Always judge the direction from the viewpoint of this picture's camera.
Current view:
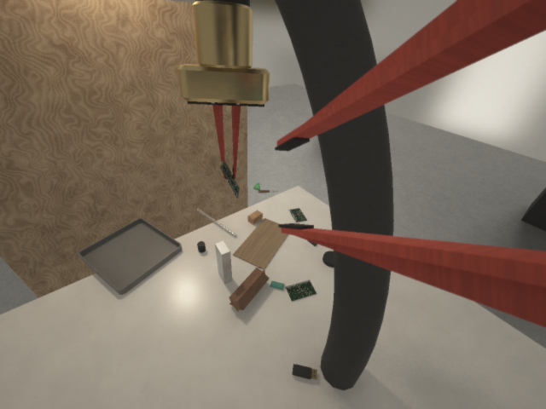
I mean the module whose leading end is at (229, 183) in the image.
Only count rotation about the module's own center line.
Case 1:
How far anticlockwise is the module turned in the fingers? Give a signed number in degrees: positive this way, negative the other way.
25
